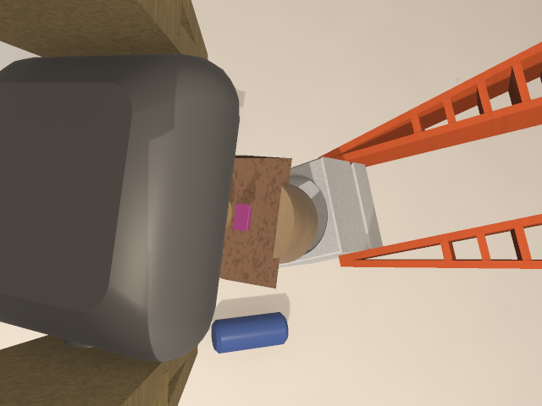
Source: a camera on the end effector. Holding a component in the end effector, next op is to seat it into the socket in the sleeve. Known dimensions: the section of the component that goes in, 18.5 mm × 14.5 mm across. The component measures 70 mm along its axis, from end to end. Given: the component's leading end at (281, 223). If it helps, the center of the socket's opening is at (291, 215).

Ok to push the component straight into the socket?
No. Tilt the component's tail end 4° toward the bottom of the picture and 13° to the far side, pivoting on its leading end. Roll it 19° counterclockwise, as seen from its tail end. Move the component 1.9 mm toward the top of the picture and 0.6 mm to the far side. Then slide it straight in.
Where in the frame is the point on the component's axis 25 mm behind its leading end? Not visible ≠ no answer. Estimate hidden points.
(229, 216)
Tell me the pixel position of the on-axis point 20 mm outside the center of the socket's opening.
(237, 214)
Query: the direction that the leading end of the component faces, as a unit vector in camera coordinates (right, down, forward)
[0.41, 0.09, 0.91]
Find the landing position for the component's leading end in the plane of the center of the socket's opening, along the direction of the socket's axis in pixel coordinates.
(293, 223)
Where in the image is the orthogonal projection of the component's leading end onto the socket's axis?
(279, 215)
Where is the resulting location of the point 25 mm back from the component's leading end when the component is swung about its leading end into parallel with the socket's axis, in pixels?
(206, 224)
